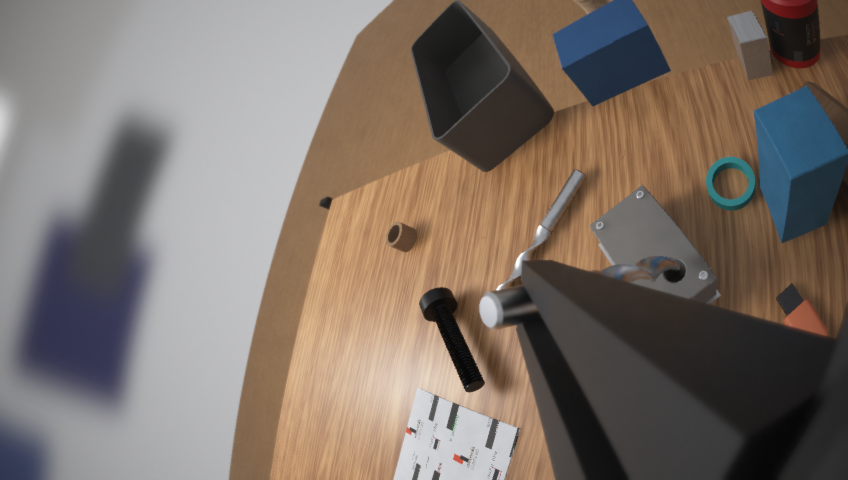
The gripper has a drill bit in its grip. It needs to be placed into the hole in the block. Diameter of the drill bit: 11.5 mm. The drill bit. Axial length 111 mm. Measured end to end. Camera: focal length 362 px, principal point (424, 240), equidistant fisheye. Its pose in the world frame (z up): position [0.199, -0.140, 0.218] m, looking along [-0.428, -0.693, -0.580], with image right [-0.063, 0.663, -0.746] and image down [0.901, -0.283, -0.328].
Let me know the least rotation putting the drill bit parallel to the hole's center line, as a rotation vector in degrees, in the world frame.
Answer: [-27, -21, 1]
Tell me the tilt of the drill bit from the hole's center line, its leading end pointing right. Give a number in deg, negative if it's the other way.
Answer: 28
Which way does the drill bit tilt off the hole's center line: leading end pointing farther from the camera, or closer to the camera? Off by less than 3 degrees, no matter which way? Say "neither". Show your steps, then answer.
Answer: Leading end at (671, 263)
50 mm back along its center line: (614, 280)
If it were straight, that would be at (657, 215)
The difference has a component of 38.5 px closer to the camera
At about 2.39 px/mm, that's 38.5 / 2.39 = 16.1 mm
Its rear end leans asin(16.1 / 50) = 19° that way, so its leading end points farther from the camera
Answer: Farther
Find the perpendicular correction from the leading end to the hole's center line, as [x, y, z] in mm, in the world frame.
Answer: [0.6, 0.9, -0.1]
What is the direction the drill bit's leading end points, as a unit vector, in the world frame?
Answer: [-0.31, 0.35, -0.89]
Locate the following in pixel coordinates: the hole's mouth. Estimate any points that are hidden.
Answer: (674, 270)
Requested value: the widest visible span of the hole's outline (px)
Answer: 23 px
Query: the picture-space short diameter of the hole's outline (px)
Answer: 22 px
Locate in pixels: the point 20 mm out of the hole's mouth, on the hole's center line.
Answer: (670, 255)
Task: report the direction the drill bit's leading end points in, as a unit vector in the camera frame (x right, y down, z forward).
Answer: [0.91, -0.08, 0.41]
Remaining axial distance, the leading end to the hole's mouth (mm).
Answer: 9.2 mm
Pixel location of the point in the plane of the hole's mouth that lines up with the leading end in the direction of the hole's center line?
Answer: (672, 269)
